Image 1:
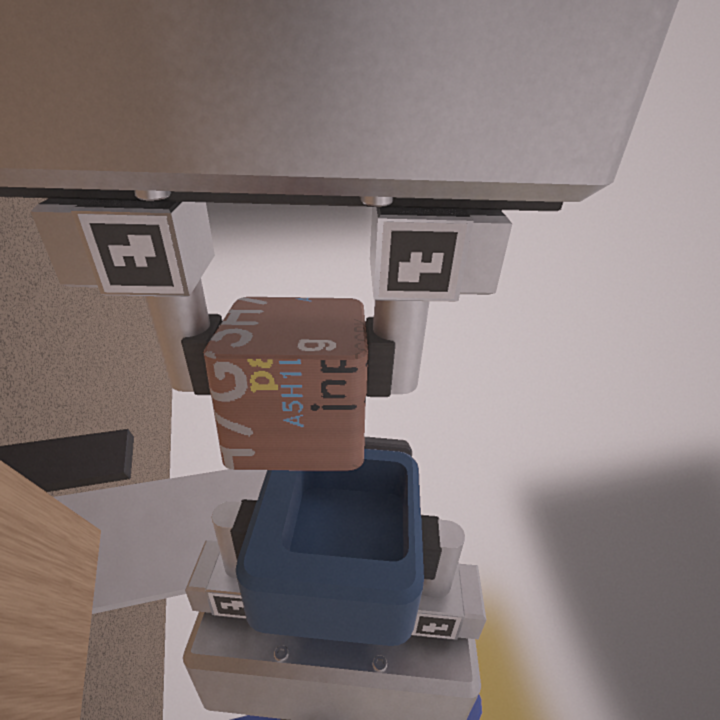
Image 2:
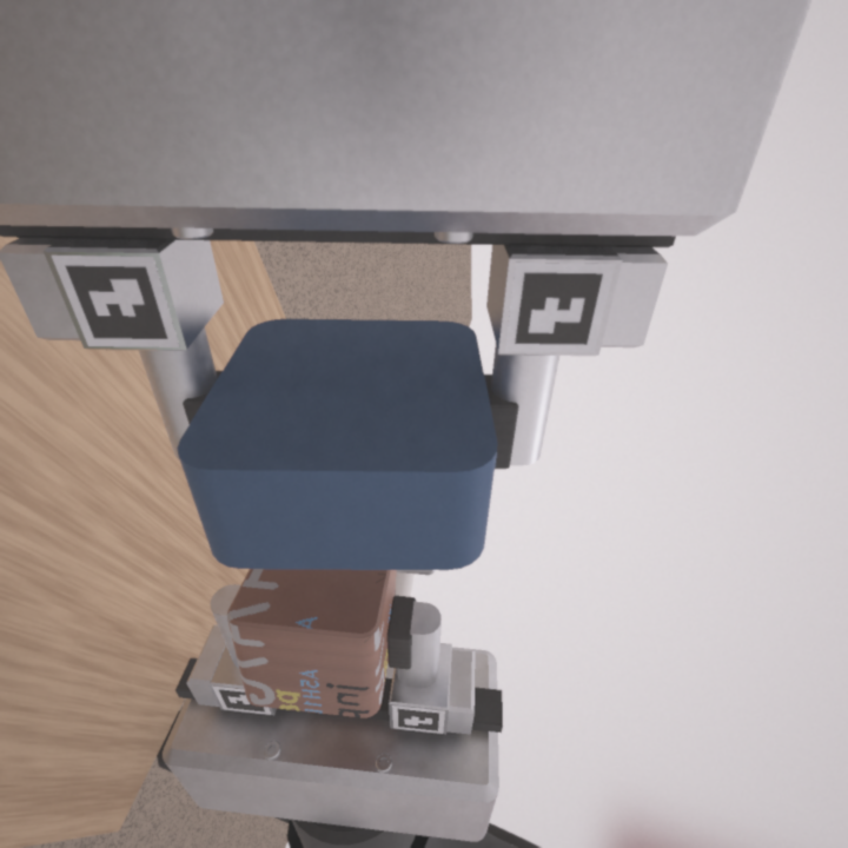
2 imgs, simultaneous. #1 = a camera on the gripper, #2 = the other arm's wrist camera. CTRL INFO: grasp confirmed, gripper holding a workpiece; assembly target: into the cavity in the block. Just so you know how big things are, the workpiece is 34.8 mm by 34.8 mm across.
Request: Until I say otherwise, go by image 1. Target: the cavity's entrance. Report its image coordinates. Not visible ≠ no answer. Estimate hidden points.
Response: (349, 502)

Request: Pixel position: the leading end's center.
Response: (298, 427)

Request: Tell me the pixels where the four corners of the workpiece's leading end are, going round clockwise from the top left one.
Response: (249, 393), (358, 394), (361, 470), (222, 470)

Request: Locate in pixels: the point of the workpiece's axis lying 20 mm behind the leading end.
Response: (295, 364)

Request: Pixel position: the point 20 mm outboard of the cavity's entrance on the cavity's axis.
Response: (351, 456)

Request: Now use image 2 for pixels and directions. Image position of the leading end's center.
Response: (319, 570)

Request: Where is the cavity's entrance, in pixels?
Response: (374, 482)

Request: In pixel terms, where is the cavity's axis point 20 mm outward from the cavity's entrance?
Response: (378, 544)

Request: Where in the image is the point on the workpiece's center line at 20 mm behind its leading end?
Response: (324, 624)

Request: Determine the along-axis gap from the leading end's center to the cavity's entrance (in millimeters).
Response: 28 mm

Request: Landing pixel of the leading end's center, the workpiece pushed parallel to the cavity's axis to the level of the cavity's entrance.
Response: (305, 487)

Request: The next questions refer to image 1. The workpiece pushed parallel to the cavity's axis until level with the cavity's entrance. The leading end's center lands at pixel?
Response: (303, 493)

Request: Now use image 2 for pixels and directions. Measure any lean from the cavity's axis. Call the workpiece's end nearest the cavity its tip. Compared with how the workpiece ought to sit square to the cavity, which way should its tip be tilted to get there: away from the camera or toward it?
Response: Toward it

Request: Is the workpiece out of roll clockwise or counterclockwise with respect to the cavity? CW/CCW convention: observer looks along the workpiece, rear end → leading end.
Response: Counterclockwise

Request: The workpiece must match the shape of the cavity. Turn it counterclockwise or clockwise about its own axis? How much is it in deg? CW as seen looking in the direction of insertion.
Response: Clockwise, 6°

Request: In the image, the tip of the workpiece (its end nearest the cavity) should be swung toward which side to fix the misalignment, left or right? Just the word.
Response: left

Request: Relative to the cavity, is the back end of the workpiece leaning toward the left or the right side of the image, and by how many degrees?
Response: Toward the left side, 2 degrees

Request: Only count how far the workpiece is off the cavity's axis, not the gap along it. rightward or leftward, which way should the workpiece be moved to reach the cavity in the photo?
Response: rightward

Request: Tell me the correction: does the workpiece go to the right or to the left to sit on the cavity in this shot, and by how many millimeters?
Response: To the right, 15 millimeters
